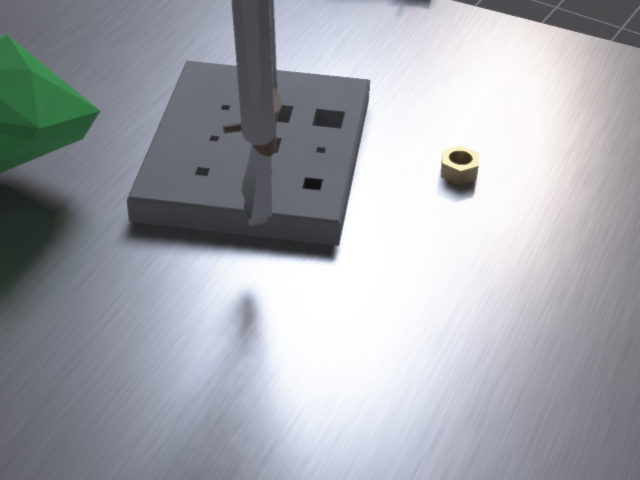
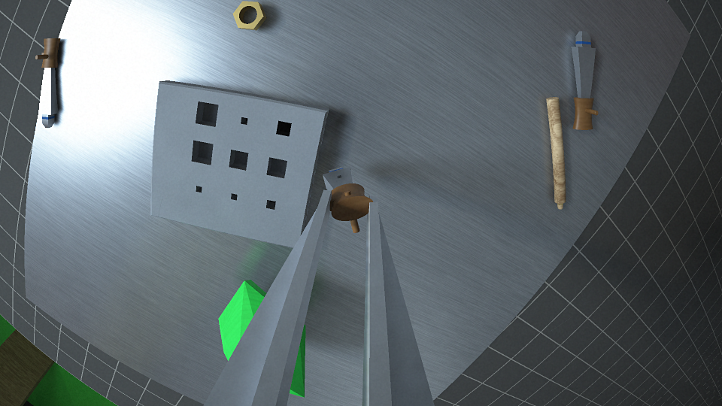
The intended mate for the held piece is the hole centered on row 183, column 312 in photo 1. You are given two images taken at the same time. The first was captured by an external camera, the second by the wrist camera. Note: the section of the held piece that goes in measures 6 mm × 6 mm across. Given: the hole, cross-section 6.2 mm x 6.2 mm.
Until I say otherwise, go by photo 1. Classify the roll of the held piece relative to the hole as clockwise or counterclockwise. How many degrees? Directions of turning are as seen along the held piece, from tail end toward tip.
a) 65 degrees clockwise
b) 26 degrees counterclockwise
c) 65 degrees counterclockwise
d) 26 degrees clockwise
b
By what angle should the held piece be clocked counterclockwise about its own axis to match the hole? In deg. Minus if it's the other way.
-26
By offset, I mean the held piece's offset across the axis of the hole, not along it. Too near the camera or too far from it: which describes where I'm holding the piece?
Too near the camera.
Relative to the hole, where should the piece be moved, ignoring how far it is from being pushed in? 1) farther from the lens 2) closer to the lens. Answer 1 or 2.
1
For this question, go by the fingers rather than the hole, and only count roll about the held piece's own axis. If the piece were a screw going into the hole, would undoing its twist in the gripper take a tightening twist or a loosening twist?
It would take a tightening twist of 20 degrees.
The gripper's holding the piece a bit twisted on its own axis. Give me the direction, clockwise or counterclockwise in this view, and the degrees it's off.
Counterclockwise, 20°
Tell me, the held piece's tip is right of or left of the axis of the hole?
Left
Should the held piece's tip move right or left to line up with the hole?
Right
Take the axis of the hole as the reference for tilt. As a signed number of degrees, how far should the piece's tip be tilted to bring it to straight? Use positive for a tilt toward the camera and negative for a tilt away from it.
+7°
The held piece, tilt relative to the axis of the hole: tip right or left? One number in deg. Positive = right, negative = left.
-5
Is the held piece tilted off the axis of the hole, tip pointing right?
No
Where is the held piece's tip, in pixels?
(254, 222)
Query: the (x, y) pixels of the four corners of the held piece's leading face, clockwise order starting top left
(248, 219), (258, 218), (260, 225), (251, 226)
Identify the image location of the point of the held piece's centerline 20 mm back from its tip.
(259, 178)
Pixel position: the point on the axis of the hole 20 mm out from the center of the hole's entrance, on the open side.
(313, 135)
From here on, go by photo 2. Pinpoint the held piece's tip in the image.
(336, 173)
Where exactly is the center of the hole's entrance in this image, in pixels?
(283, 128)
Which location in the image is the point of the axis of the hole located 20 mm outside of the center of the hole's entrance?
(275, 136)
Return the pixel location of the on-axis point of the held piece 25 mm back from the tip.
(342, 187)
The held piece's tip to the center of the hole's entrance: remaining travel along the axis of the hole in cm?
0.45 cm
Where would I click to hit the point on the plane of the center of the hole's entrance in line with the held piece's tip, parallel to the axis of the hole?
(336, 171)
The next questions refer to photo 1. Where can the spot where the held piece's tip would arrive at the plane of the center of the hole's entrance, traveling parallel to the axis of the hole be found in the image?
(254, 232)
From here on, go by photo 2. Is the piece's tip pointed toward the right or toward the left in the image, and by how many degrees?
Toward the left, 7°
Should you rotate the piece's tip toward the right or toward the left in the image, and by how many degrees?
Toward the right, 7°
